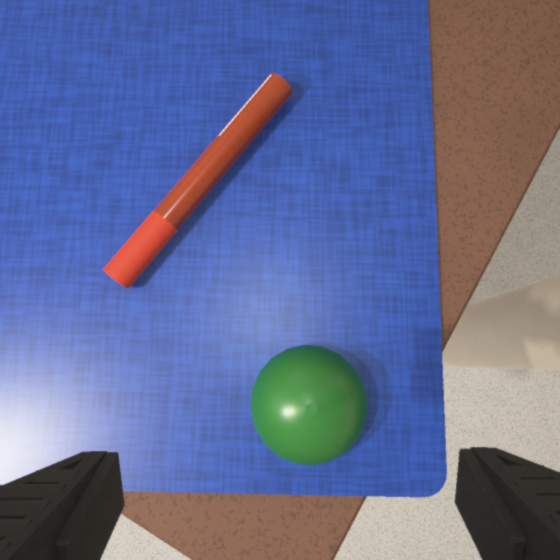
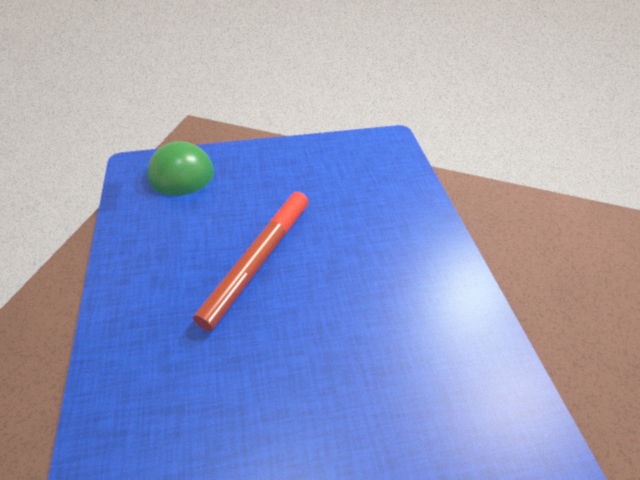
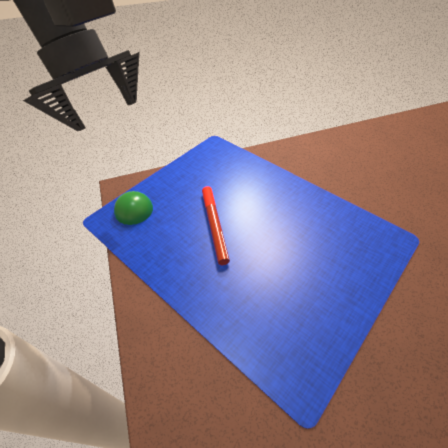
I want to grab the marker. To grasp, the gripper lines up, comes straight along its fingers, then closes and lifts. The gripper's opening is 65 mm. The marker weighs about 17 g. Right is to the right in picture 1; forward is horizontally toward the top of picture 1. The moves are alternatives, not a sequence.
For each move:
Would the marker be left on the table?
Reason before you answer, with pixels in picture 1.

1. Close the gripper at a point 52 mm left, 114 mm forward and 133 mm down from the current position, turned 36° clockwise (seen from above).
Open fingertips: (134, 144) and (236, 213)
Their height above the table: 22 mm
Way in: clear.
Between the pads: nothing. They close 4 mm short of it.
Answer: Yes

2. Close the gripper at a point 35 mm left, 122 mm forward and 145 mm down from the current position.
Open fingertips: (161, 173) and (282, 171)
Their height above the table: 11 mm
Way in: clear.
The fingers overlap it by 9 mm from their tips.
They meet a corner or a slope.
That's too steep for friction to hold.
Answer: Yes

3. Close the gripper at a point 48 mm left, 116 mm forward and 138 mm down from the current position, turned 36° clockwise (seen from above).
Open fingertips: (145, 145) and (245, 212)
Their height above the table: 17 mm
Way in: clear.
The fingers overlap it by 2 mm from their tips.
They meet a corner or a slope.
That's too steep for friction to hold.
Answer: Yes
